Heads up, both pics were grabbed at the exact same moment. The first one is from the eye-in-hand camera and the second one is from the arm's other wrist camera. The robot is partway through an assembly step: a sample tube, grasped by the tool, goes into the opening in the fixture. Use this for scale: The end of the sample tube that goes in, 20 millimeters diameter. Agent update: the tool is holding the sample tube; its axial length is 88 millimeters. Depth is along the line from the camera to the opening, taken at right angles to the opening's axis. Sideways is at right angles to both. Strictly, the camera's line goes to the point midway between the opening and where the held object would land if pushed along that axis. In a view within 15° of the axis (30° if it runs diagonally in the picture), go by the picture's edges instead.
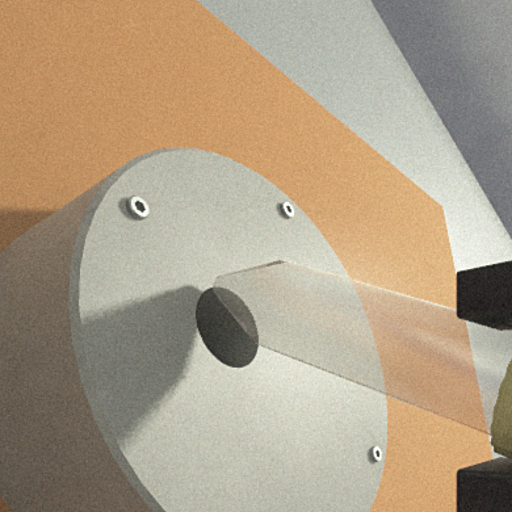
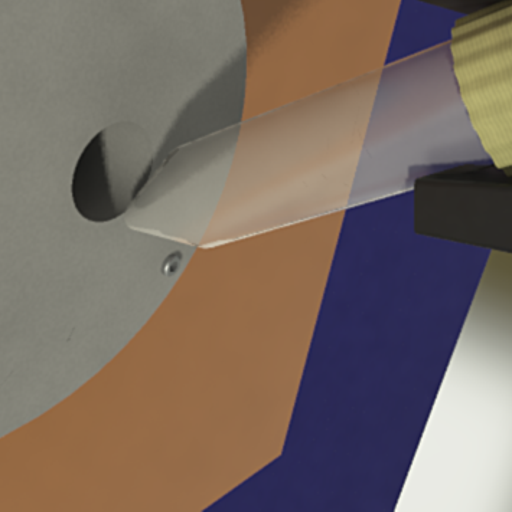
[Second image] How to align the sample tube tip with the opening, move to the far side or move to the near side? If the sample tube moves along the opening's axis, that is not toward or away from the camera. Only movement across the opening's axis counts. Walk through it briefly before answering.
The second image: tip at [133, 217], opening at [114, 171]
The first image: tip at [220, 285], opening at [229, 327]
Let g be the gap along the axis, d the offset away from the second image's camera, and s the offset downward in the second image
s ≈ 6.6 mm
In the second image it looks 7.2 mm out along the axis: 0.74 g + 0.67 d - 0.02 s = 7.2
In the first image it looks 2.3 mm out along the axis: 0.76 g - 0.46 d + 0.46 s = 2.3
Solving: g = 3.4 mm, d = 7.2 mm
Answer: near side
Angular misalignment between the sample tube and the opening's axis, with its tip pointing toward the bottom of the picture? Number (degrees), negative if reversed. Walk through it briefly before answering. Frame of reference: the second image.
Tip at [133, 217]
50 mm back along its center line: [340, 147]
If it were straight, that would be at [348, 315]
The difference has a component of 147.9 px toward the top of the picture
At about 6.06 px/mm, that's 147.9 / 6.06 = 24.4 mm
Its back end leans asin(24.4 / 50) = 29° that way, so its tip points toward the bottom of the picture
Answer: 29
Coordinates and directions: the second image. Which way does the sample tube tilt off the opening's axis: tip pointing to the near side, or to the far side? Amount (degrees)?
far side, 15°
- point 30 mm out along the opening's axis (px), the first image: [326, 287]
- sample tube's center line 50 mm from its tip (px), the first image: [396, 345]
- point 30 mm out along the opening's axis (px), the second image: [234, 222]
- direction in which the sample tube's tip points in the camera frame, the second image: [-0.82, 0.32, 0.47]
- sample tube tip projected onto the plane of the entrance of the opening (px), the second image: [121, 211]
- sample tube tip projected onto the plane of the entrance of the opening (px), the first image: [210, 290]
